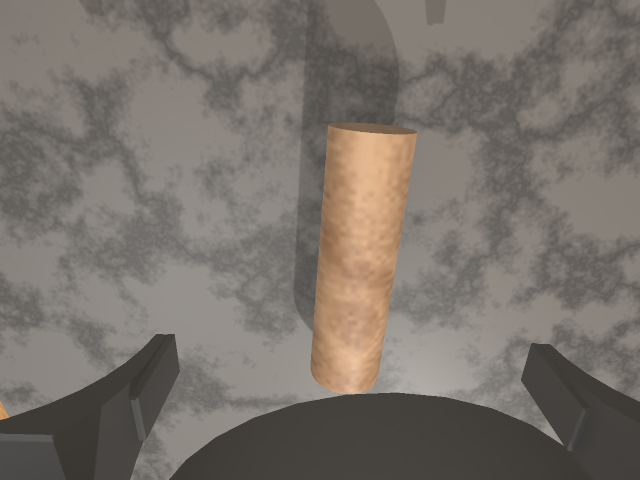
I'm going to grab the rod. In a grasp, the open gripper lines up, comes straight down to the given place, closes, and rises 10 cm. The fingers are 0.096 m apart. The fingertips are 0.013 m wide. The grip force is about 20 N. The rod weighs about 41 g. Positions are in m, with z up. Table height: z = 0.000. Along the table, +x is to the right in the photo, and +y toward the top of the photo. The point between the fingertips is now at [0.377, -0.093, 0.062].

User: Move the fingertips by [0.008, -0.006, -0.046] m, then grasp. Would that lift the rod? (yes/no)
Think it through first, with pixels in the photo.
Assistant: Open fingertips: [241, 287] and [485, 293]
Their height above the table: 0.015 m
Way in: clear.
The fingers overlap it by 0.014 m from their tips.
Width at the pads: 0.028 m
Once gripped, the pads press on it about 5° from head-on.
Weight: about 41 g
Center of mass: [356, 263], 0.011 m horizontally from the middle of where it's gripped
The pads can hold that.
Answer: yes

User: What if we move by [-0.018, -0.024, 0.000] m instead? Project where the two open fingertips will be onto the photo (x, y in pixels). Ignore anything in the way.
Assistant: [129, 416] and [449, 424]

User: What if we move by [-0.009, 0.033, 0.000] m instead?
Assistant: [123, 240] and [517, 251]

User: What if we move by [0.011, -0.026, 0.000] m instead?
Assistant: [227, 421] and [545, 429]

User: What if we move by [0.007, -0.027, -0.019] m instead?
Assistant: [228, 380] and [503, 386]

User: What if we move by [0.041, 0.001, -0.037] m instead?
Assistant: [324, 285] and [587, 291]

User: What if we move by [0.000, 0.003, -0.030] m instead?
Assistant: [207, 289] and [484, 296]

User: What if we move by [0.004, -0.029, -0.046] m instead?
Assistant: [236, 336] and [466, 342]

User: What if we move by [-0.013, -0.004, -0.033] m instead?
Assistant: [175, 302] and [441, 309]
